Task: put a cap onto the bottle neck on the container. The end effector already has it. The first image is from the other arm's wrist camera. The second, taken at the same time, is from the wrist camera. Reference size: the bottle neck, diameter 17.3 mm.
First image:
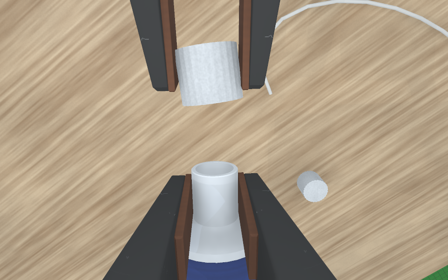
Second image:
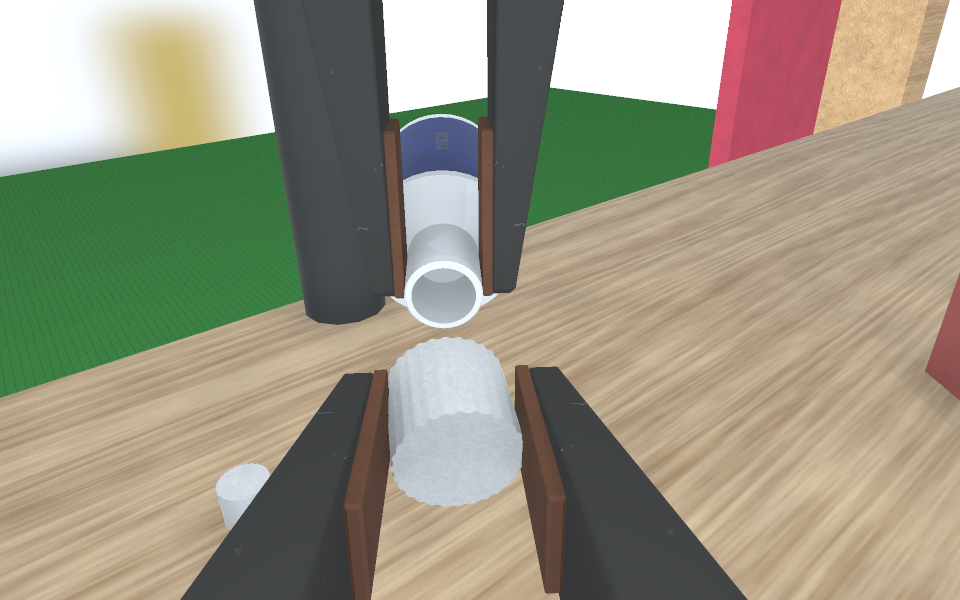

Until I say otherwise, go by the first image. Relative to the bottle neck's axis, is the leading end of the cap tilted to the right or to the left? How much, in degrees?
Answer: right, 6°
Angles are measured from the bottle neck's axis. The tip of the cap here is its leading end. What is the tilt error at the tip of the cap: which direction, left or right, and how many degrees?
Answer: Right, 6°
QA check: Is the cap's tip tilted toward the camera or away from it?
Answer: The tip is tilted 2° toward the camera.
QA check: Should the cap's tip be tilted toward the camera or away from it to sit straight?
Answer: The tip should be tilted 2° away from the camera.
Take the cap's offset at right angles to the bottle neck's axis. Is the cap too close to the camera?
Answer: No.
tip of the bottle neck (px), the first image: (214, 168)
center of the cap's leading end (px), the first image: (212, 101)
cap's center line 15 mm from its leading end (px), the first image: (207, 59)
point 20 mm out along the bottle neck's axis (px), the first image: (213, 114)
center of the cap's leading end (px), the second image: (445, 384)
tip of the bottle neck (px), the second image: (443, 296)
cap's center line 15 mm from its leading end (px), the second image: (456, 442)
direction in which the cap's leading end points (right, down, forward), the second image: [-0.15, -0.54, 0.83]
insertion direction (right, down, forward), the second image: [-0.04, -0.52, 0.85]
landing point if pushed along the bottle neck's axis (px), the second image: (444, 313)
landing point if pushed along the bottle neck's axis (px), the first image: (214, 164)
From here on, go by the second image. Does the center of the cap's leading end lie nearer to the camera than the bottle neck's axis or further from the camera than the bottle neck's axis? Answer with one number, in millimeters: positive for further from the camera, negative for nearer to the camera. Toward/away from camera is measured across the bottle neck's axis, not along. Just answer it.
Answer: 4.5
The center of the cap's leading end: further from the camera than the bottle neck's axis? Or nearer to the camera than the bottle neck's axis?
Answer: further
